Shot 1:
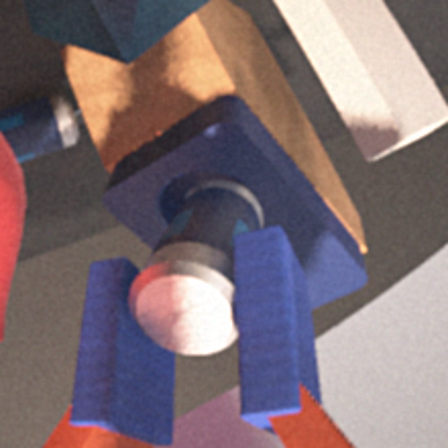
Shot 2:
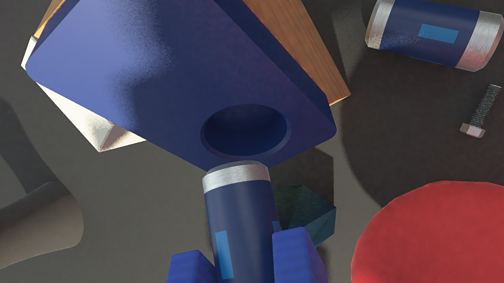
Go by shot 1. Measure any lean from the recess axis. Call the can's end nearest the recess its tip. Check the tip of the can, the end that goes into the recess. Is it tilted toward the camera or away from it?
Away from it

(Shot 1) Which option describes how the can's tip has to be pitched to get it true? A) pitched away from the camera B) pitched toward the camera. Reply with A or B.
B

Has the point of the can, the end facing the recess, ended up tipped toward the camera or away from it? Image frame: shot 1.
Away from it

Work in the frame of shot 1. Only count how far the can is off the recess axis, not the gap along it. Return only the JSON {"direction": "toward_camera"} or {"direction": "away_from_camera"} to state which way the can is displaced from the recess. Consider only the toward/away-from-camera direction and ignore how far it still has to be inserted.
{"direction": "toward_camera"}

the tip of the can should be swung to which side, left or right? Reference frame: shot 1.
left

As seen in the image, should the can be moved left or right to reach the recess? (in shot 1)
Left

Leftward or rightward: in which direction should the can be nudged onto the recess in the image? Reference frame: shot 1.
Leftward
